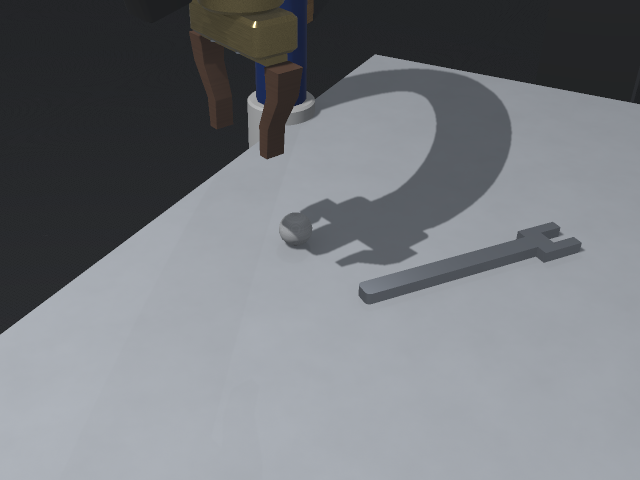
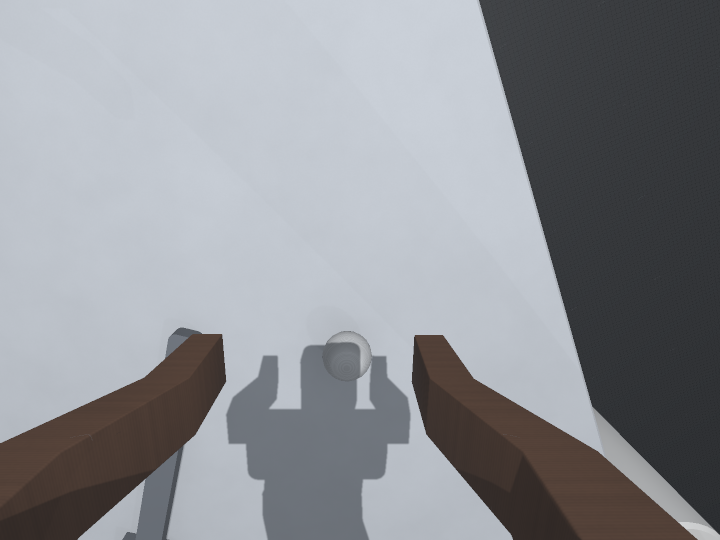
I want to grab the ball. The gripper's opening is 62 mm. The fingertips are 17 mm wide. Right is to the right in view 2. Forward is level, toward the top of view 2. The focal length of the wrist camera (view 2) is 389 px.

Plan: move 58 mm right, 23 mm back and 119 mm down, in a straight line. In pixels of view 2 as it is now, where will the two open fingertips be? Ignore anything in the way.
(377, 299) and (472, 300)

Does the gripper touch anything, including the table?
No

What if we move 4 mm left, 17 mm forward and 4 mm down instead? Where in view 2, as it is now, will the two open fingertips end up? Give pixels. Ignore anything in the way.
(212, 304) and (401, 305)

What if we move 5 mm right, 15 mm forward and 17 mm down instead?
(248, 298) and (419, 300)

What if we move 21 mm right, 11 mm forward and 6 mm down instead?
(288, 318) and (471, 319)

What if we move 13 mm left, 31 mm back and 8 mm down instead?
(204, 423) and (371, 423)
